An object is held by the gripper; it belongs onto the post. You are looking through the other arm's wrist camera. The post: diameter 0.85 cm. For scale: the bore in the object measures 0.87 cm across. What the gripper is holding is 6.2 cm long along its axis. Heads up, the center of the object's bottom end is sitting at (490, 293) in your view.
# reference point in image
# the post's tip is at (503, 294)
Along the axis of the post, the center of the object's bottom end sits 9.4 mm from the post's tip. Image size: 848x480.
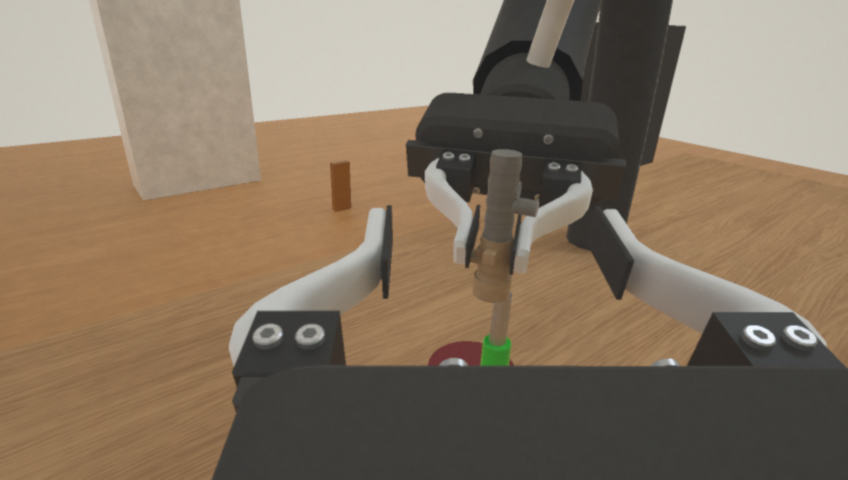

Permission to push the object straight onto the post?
No. Shift the object 5.5 mm right and 16.4 mm to the far side. Then slide it straight on.
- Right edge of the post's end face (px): (512, 295)
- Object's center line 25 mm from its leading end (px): (496, 241)
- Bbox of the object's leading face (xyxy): [472, 283, 509, 303]
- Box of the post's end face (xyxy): [494, 289, 512, 298]
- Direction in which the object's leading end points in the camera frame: [-0.04, 0.90, 0.43]
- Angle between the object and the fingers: 74°
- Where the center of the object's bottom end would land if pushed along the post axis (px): (488, 311)
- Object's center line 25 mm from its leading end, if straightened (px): (496, 241)
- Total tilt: 0°
